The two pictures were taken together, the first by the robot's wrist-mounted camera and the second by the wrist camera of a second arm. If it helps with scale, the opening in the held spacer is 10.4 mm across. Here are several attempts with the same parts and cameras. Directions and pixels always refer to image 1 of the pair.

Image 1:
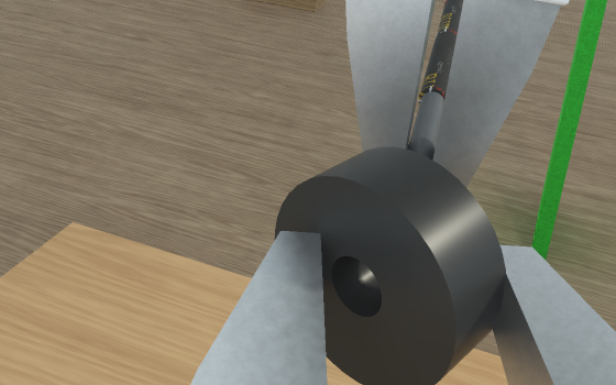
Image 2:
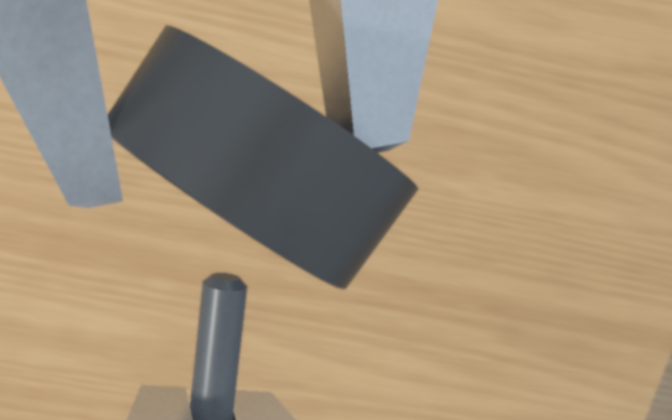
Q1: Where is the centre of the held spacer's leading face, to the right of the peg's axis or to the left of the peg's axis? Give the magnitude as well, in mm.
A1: 2.2 mm right

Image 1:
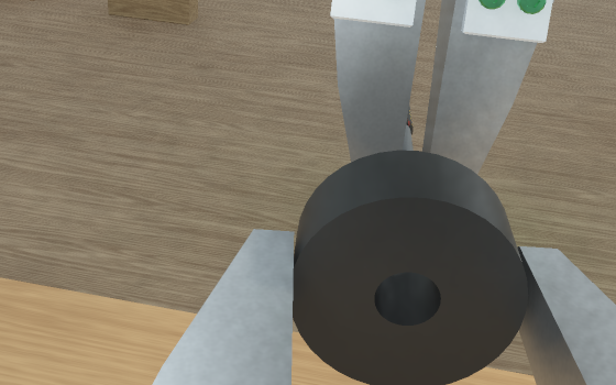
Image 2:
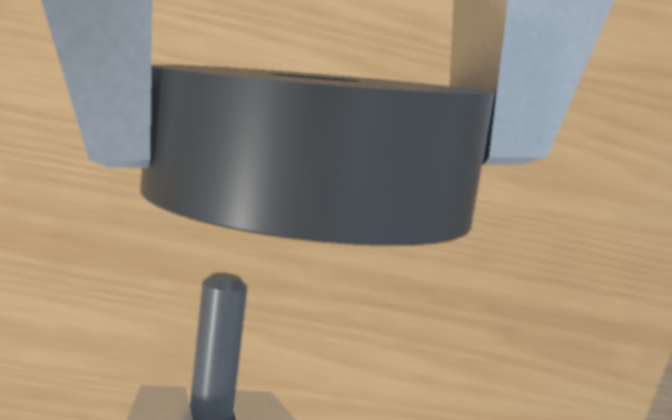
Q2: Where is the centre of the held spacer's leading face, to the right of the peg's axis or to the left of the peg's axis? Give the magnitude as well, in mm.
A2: 1.6 mm left
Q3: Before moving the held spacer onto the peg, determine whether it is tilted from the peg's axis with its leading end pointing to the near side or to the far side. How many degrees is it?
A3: 0°
